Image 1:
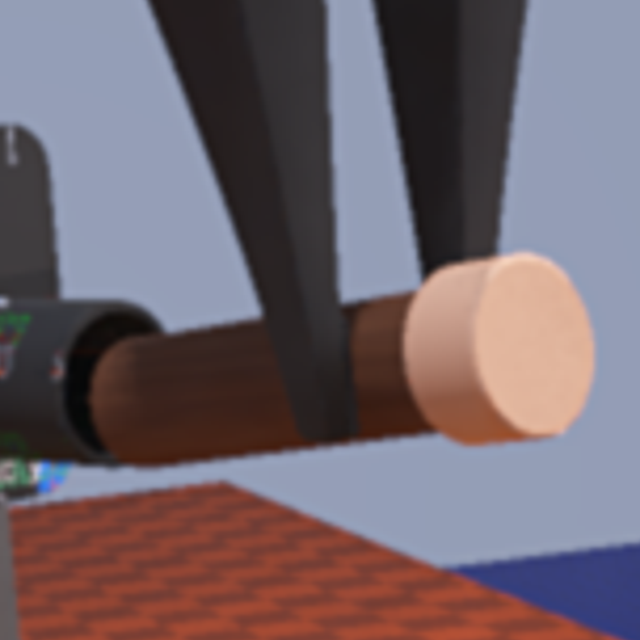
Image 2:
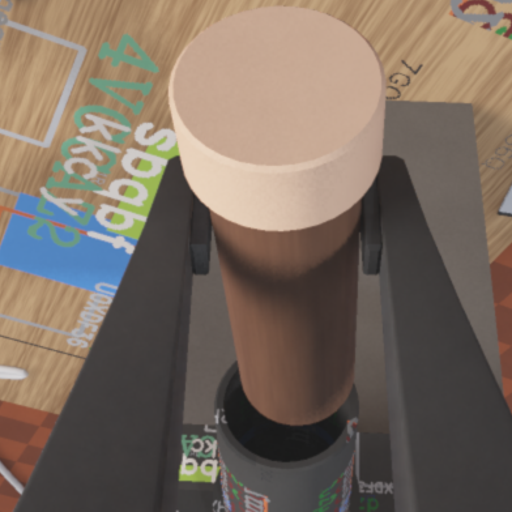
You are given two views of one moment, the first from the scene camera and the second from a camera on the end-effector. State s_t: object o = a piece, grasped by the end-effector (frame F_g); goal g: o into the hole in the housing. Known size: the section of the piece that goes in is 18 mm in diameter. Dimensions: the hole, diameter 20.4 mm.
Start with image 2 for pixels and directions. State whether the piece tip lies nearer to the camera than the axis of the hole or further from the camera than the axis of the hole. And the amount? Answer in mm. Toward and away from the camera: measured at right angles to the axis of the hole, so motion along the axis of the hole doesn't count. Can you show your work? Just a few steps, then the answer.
Image 2: tip at x=297, y=375, hole at x=286, y=402
Image 1: tip at x=131, y=405, hole at x=118, y=384
Let g be the gap along the axis, d the offset away from image 2's camera, and s the offset to the right in image 2
s ≈ 1.7 mm
In image 2 it looks 4.3 mm out along the axis: 0.49 g + 0.87 d - 0.01 s = 4.3
In image 1 it looks 1.9 mm out along the axis: 0.66 g + 0.16 d - 0.74 s = 1.9
Solving: g = 4.1 mm, d = 2.6 mm
Answer: 2.6 mm further
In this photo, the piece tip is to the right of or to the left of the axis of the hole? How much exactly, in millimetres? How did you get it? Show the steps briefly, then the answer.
Tip at x=297, y=375, hole at x=286, y=402
Gap along the axis ≈ 4.2 mm
Pushed straight in, it lands at x=297, y=389
Its miss has a component of 10.7 px to the right
Scale that way ≈ 6.2 px/mm
Offset = 10.7 / 6.2 = 1.7 mm
Answer: 1.7 mm right
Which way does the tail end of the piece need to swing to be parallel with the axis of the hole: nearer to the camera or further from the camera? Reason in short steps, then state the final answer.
If it were straight, the piece would be seen about 31° from end-on
It's seen about 24° from end-on
Its tail end leans 31 - 24 = 7° nearer to the camera, so its tip points further from the camera
Answer: Further
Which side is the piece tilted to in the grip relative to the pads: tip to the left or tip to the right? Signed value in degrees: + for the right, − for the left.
2
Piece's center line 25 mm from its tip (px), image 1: x=259, y=386
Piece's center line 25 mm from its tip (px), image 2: x=292, y=301
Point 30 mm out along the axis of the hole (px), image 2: x=286, y=292
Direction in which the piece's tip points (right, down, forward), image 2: [0.04, 0.59, 0.81]
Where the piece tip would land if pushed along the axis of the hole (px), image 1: x=111, y=404
